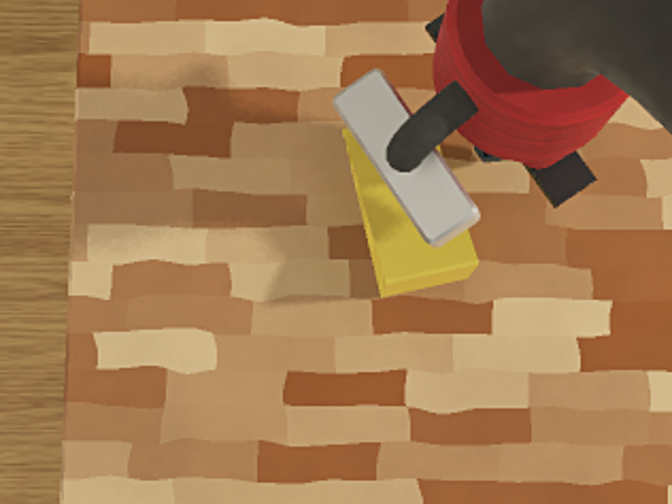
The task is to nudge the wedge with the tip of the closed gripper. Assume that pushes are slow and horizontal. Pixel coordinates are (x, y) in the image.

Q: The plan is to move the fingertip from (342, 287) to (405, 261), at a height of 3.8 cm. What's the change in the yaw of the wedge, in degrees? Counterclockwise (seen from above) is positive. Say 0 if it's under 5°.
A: 15
